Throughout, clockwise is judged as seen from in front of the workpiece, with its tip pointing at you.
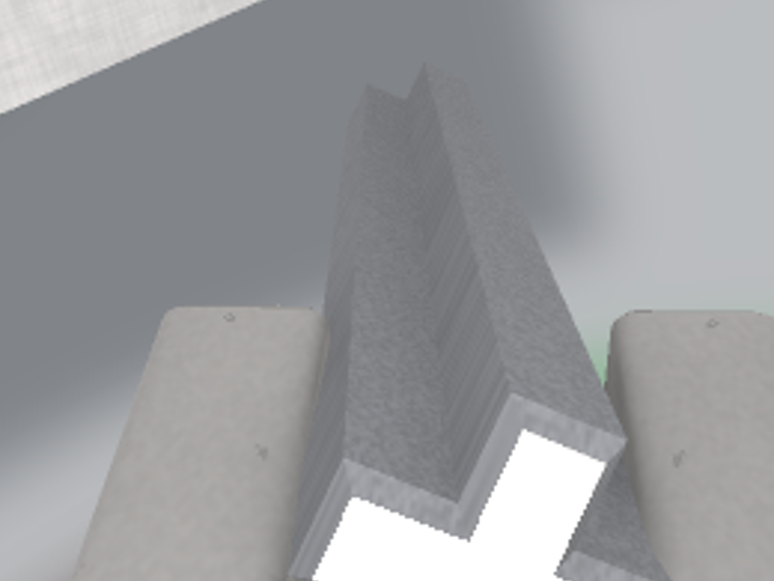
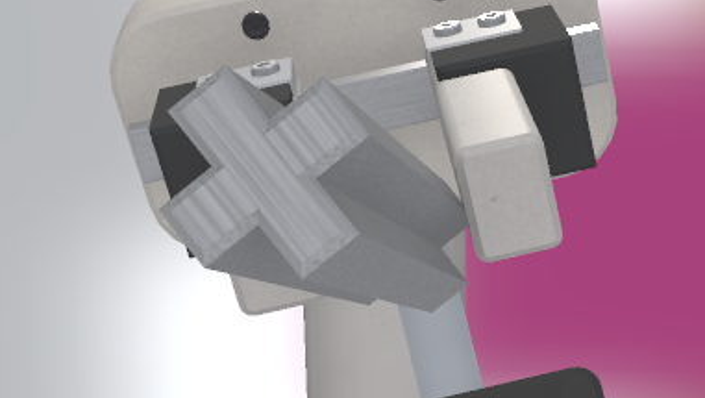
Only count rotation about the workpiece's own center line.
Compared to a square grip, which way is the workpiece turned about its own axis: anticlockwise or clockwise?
Anticlockwise
